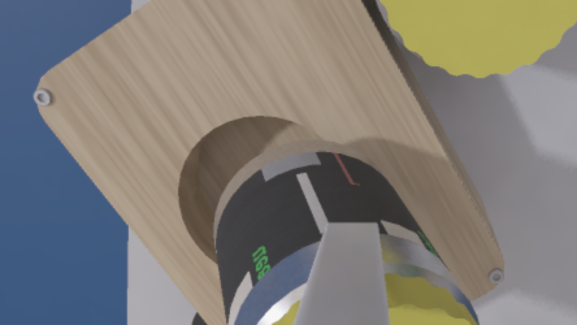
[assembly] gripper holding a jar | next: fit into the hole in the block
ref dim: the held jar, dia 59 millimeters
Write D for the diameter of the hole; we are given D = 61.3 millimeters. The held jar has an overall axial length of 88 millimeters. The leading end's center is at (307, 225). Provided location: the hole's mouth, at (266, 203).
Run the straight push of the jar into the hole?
No. Tilt the jar's back end 17° left, pivoting on its leading end. Shift the jar 14.8 mm left and 5.6 mm to the far side. Then slide it straight in.
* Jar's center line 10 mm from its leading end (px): (312, 240)
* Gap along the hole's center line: 19.4 mm
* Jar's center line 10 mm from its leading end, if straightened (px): (303, 237)
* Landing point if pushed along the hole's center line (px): (312, 203)
